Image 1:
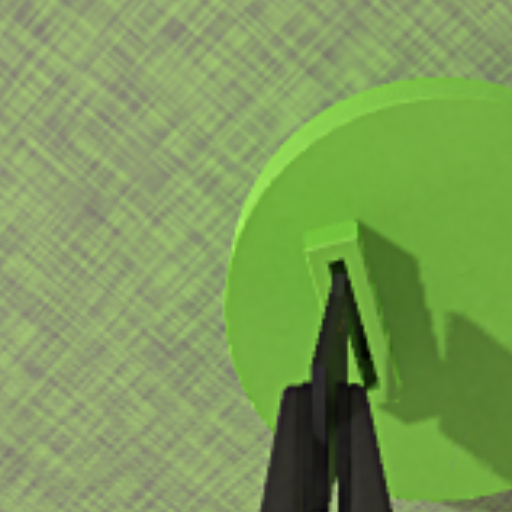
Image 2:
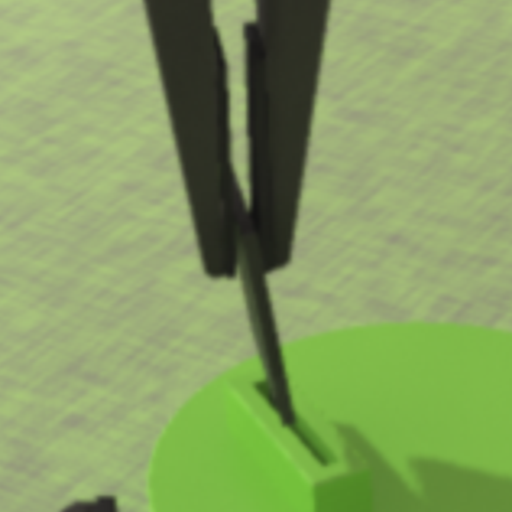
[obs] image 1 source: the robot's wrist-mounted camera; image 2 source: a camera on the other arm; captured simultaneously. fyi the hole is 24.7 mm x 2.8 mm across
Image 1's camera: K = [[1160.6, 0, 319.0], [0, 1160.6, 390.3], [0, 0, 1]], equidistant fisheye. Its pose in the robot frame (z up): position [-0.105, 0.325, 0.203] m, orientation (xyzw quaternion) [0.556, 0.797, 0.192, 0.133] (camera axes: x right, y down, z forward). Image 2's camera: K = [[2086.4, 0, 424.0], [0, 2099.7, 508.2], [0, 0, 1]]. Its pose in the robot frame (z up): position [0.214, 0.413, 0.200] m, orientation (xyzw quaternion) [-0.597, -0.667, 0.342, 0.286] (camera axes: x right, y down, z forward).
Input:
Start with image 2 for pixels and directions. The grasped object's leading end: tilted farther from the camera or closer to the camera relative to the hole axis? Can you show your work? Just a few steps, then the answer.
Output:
Leading end at (274, 378)
30 mm back along its center line: (236, 201)
If it were straight, that would be at (258, 193)
The difference has a component of 4.9 px closer to the camera
At about 3.55 px/mm, that's 4.9 / 3.55 = 1.4 mm
Its back end leans asin(1.4 / 30) = 3° that way, so its leading end points farther from the camera
=> farther
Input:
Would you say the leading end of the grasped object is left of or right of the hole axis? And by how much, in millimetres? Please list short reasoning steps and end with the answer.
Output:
Leading end at (274, 378), hole at (294, 421)
Gap along the axis ≈ 7.4 mm
Pushed straight in, it lands at (277, 420)
Its miss has a component of 16.7 px left
Scale that way ≈ 6.8 px/mm
Offset = 16.7 / 6.8 = 2.5 mm
=> 2.5 mm left
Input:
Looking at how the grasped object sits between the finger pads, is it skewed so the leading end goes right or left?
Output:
right
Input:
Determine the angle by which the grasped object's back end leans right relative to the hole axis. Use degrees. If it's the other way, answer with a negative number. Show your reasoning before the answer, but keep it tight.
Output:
Leading end at (274, 378)
30 mm back along its center line: (236, 201)
If it were straight, that would be at (258, 193)
The difference has a component of 23.2 px left
At about 7.36 px/mm, that's 23.2 / 7.36 = 3.2 mm
Its back end leans asin(3.2 / 30) = 6° that way, so its leading end points right
=> -6
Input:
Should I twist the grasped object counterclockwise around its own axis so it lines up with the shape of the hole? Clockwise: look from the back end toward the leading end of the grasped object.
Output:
yes
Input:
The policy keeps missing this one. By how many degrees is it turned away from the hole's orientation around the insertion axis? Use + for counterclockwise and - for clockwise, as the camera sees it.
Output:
-15°
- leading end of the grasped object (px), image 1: (341, 341)
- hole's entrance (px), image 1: (354, 327)
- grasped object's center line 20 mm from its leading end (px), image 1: (328, 401)
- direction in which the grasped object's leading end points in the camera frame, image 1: [0.11, -0.48, 0.87]
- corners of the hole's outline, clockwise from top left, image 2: (250, 383), (267, 378), (340, 461), (322, 467)
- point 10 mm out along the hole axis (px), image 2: (290, 364)
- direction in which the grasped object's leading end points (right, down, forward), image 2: [0.13, 0.76, 0.64]
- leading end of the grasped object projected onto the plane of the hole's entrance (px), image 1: (340, 322)
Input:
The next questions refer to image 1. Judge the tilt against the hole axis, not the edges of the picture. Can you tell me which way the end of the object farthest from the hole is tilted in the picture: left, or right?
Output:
Left
